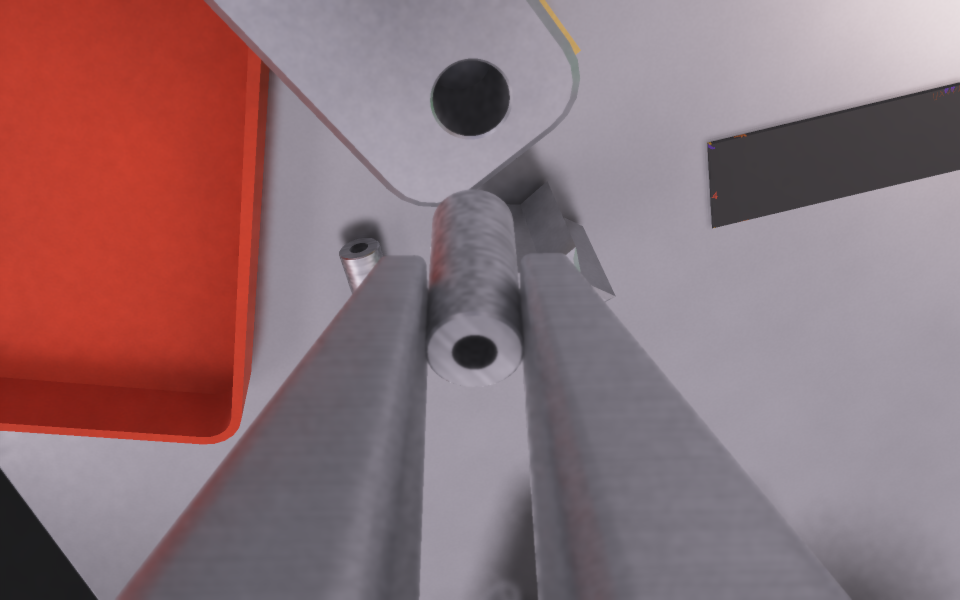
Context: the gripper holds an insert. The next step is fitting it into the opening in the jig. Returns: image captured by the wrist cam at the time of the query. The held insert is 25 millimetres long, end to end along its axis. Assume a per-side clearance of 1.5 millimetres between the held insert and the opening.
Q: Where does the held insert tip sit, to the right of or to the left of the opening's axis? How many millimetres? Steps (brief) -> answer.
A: Leading end at (472, 224), opening at (471, 100)
Gap along the axis ≈ 42.5 mm
Pushed straight in, it lands at (447, 111)
Its miss has a component of 26.1 px to the left
Scale that way ≈ 5.88 px/mm
Offset = 26.1 / 5.88 = 4.4 mm
Final answer: left, 4.4 mm

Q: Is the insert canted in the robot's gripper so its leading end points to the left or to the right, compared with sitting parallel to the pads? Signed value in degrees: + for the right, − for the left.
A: 0

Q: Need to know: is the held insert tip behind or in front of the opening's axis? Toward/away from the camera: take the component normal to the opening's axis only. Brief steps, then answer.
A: Leading end at (472, 224), opening at (471, 100)
Gap along the axis ≈ 42.5 mm
Pushed straight in, it lands at (447, 111)
Its miss has a component of 4.3 px away from the viewer
Scale that way ≈ 5.69 px/mm
Offset = 4.3 / 5.69 = 0.8 mm
Final answer: behind

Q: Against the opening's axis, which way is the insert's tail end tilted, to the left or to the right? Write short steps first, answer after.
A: Leading end at (472, 224)
20 mm back along its center line: (474, 324)
If it were straight, that would be at (491, 311)
The difference has a component of 20.7 px to the left
At about 9.37 px/mm, that's 20.7 / 9.37 = 2.2 mm
Its tail end leans asin(2.2 / 20) = 6° that way, so its leading end points to the right
Final answer: left

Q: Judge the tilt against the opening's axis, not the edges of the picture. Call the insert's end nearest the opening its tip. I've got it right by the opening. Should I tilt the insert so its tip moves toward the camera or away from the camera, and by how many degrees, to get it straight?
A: Tip away from the camera, 4°

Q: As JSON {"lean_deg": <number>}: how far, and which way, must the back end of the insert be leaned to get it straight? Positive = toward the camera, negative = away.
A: {"lean_deg": 4}

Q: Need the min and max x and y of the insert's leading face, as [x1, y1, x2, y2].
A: [432, 189, 513, 258]

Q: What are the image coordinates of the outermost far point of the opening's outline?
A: (480, 135)

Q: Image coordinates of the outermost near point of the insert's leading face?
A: (462, 190)

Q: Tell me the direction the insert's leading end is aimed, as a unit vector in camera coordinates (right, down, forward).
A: [-0.02, -0.61, 0.79]
